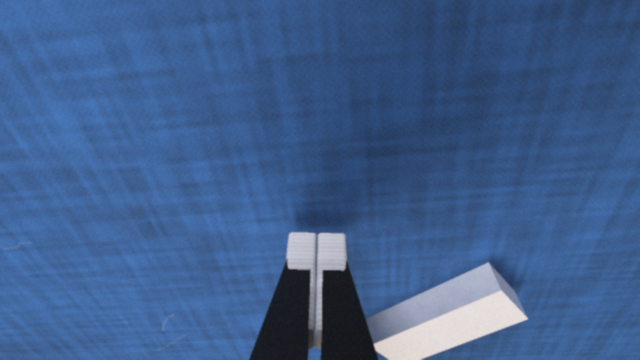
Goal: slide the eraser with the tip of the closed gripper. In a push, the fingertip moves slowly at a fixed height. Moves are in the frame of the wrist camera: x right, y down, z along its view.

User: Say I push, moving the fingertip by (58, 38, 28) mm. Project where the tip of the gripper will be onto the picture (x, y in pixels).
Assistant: (457, 324)

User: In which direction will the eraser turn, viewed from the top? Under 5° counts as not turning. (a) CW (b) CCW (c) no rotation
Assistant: a

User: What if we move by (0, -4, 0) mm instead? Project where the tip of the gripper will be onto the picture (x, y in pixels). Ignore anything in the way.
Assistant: (317, 230)
